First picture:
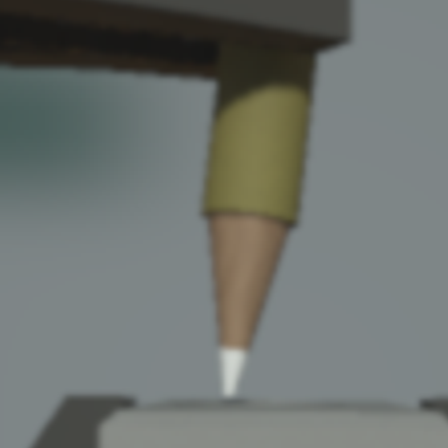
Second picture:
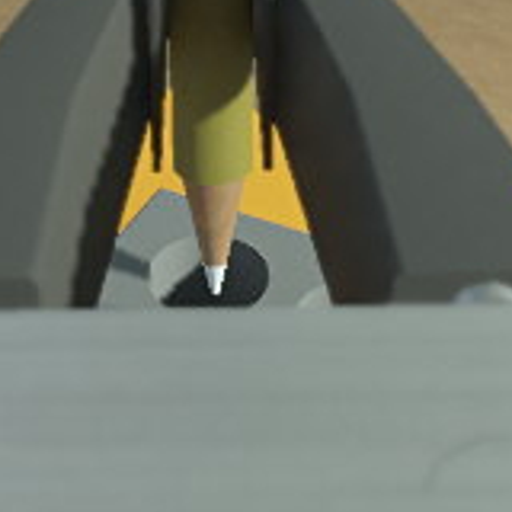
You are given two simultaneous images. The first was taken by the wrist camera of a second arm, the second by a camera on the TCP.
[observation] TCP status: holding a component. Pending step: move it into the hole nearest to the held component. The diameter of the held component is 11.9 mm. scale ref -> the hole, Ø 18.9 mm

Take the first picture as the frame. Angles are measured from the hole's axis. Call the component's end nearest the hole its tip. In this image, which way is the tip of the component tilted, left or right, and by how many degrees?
Left, 6 degrees
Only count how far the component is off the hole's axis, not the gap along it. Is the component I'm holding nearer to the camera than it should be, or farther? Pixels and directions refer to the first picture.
It's nearer than it should be.
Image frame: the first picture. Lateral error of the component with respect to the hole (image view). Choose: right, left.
Left
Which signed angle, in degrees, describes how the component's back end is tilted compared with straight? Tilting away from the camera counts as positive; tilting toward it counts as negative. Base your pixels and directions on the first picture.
+4°
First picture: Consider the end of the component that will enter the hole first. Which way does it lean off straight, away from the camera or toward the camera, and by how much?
Toward the camera, 4°
